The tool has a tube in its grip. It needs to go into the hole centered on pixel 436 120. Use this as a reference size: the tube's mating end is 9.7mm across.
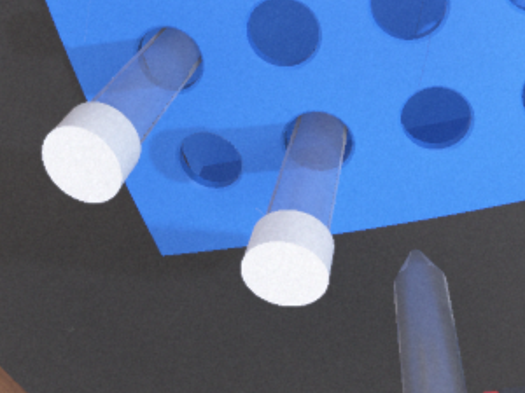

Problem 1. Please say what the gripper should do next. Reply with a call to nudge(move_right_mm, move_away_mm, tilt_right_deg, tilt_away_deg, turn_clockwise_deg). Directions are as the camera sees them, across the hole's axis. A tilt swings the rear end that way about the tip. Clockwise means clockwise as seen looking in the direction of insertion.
nudge(4.6, -28.8, -5, 0, 0)
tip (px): (415, 253)
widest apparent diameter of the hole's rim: 71 px
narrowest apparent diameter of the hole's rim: 62 px
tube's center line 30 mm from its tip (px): (432, 372)
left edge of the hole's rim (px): (400, 122)
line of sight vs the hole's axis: 29 degrees
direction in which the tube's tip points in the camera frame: [0.00, -0.39, 0.92]
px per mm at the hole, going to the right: 5.8
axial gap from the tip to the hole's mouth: 1.2 mm
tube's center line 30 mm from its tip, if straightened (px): (414, 373)
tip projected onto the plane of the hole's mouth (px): (415, 250)
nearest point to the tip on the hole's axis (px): (436, 124)
